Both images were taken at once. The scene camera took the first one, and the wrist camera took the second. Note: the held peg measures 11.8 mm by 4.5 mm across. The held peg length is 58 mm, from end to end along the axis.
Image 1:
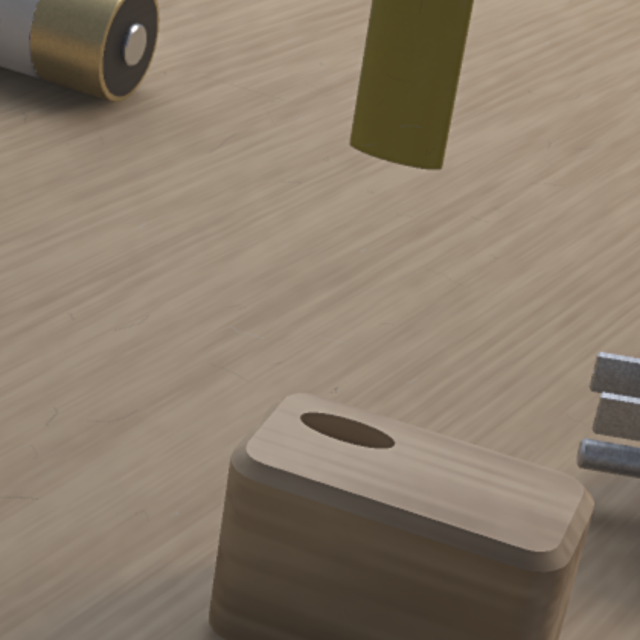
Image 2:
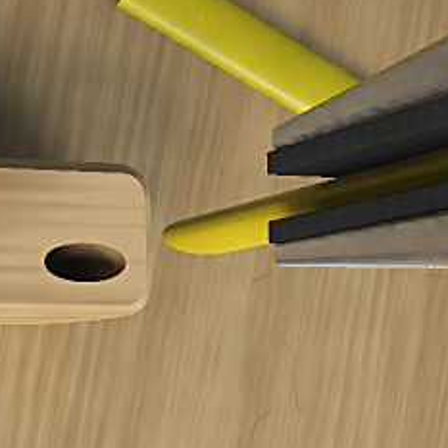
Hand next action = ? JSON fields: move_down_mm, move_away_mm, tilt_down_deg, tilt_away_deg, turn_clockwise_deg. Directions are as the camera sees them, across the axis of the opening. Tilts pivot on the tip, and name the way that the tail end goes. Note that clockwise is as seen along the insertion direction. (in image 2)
{"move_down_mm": 0.0, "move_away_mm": 0.0, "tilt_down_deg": 1, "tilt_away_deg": 0, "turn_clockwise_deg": 0}
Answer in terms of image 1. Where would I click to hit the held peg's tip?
(395, 155)
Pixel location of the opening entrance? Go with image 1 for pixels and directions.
(347, 430)
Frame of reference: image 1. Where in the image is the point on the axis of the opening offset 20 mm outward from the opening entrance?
(371, 295)
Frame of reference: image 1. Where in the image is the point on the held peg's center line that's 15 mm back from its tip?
(416, 35)
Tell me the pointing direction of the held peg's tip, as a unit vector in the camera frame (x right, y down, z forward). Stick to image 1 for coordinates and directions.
[-0.14, 0.85, 0.51]
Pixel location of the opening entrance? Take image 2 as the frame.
(85, 262)
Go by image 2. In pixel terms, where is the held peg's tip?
(205, 236)
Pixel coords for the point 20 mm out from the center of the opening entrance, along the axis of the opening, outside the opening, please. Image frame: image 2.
(141, 250)
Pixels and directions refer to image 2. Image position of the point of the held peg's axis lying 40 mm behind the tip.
(392, 191)
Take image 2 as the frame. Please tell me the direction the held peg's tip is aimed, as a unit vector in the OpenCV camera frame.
[-0.41, -0.01, 0.91]
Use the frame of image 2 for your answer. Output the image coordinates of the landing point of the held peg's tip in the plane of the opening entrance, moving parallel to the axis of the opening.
(85, 262)
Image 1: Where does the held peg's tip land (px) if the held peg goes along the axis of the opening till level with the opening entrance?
(347, 430)
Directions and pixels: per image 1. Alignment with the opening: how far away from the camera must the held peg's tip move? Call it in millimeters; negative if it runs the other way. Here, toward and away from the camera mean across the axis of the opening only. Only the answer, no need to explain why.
0.0
